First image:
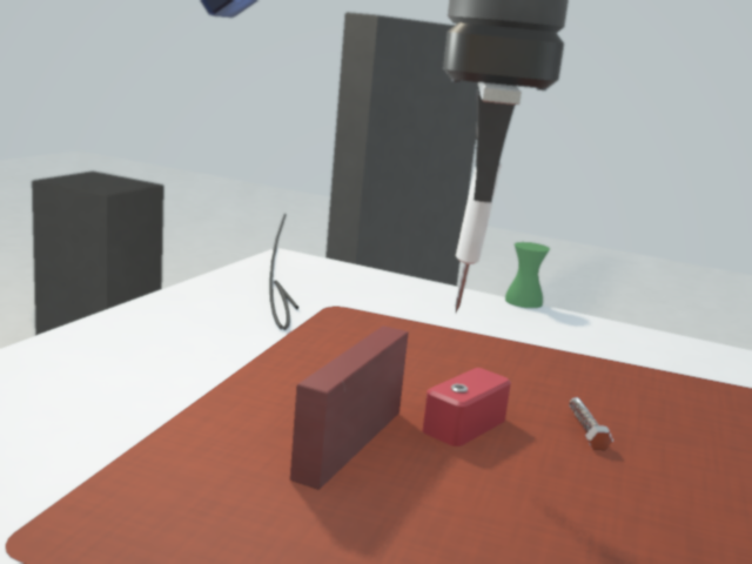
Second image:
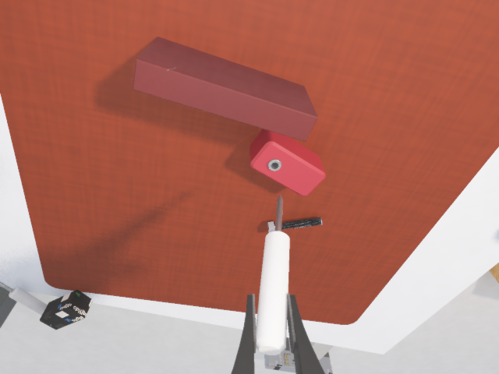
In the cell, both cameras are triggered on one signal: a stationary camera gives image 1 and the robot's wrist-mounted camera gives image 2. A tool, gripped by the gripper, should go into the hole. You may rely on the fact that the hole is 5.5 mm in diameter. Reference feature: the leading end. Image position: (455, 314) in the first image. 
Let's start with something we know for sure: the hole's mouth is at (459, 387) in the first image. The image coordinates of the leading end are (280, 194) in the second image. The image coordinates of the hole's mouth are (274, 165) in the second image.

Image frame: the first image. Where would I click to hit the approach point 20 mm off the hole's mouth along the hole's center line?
(464, 353)
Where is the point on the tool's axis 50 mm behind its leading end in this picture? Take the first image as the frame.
(474, 228)
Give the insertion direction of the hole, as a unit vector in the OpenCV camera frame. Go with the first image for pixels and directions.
[-0.09, 0.95, 0.29]
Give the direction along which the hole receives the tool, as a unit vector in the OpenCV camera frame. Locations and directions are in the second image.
[0.00, -0.60, 0.80]
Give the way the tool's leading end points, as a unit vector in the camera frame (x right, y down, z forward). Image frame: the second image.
[0.14, -0.66, 0.74]
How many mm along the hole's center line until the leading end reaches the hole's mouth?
42.1 mm
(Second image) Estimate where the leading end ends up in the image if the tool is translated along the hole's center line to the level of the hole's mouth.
(274, 156)
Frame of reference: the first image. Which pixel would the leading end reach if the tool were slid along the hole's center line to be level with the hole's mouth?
(446, 385)
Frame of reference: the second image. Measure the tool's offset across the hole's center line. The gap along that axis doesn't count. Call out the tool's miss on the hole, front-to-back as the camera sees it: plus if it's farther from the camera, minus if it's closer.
-7.3 mm
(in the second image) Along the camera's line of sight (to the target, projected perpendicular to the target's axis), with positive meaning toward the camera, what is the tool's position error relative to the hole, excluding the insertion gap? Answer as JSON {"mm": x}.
{"mm": 7.3}
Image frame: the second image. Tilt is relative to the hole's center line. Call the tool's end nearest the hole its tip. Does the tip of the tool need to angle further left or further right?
Further left
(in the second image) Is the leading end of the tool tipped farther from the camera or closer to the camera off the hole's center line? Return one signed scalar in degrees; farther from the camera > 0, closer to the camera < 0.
-3.0
